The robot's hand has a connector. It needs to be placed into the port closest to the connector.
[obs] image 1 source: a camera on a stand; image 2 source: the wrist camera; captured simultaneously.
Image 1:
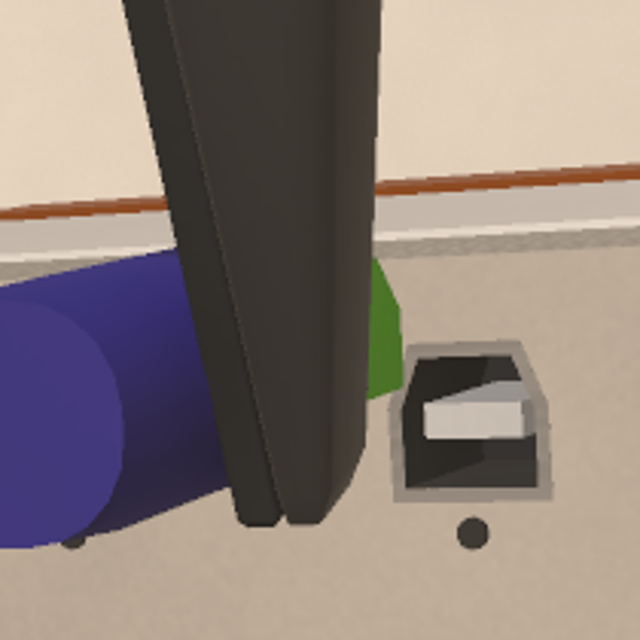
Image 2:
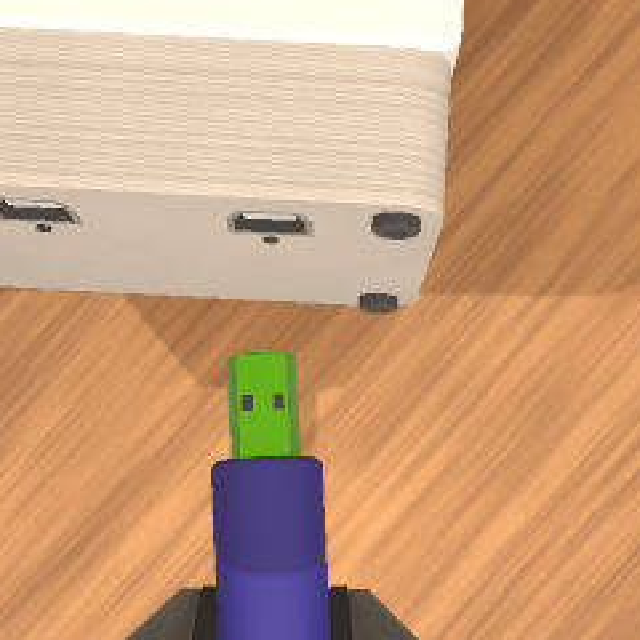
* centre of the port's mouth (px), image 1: (467, 422)
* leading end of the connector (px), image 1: (334, 324)
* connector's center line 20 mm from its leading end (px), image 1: (197, 366)
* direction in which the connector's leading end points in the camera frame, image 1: [0.46, -0.21, 0.86]
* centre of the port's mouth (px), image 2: (269, 223)
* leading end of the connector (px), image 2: (261, 357)
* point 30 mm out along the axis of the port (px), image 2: (255, 470)
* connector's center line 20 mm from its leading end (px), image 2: (269, 531)
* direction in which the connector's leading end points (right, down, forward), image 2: [-0.05, -1.00, 0.03]
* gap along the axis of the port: 18 mm
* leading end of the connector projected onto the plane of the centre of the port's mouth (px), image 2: (269, 204)
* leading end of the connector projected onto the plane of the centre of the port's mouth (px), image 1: (463, 292)
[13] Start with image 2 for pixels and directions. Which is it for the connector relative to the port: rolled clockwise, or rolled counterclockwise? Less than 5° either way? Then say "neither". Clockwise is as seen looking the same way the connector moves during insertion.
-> neither
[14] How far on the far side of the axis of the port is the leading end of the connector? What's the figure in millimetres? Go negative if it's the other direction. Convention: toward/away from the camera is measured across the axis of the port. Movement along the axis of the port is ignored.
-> -8
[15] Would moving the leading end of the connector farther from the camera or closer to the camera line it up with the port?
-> farther
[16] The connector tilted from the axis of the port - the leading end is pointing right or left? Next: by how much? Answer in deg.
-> 6° left
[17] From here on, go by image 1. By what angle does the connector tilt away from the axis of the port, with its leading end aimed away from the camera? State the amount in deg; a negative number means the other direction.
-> 6
